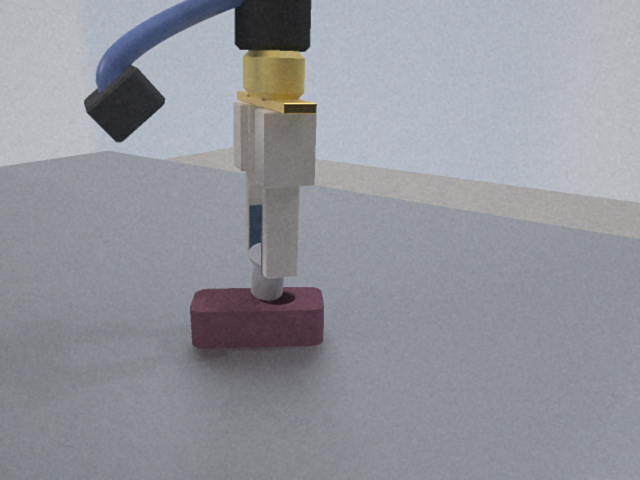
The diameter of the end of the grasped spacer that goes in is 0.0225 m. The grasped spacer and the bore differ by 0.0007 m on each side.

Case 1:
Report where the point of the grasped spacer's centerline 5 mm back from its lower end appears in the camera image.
(267, 284)

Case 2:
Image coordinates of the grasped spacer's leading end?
(266, 290)

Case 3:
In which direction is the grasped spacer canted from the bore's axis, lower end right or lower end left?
Left

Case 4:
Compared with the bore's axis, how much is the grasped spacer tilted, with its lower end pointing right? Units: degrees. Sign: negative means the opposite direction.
-6.6

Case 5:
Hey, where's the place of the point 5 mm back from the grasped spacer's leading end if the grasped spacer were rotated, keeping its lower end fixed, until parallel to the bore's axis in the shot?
(266, 283)

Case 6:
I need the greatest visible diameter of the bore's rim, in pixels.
34 px

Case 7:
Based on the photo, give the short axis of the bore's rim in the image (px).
13 px

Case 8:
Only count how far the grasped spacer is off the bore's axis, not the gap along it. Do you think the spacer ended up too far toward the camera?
No

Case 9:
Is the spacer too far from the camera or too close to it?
Too far from the camera, by 5.3 mm.

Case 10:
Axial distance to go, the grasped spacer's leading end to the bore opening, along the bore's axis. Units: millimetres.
3.3 mm

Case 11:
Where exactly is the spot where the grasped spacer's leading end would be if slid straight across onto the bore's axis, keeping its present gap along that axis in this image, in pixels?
(277, 292)

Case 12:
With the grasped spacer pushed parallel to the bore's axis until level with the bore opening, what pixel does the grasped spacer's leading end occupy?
(266, 294)

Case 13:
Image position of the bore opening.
(278, 297)

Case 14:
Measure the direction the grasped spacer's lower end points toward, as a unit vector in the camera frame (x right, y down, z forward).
[-0.14, 0.84, 0.52]

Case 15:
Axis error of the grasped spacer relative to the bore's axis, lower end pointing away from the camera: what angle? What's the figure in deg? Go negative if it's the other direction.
15.1
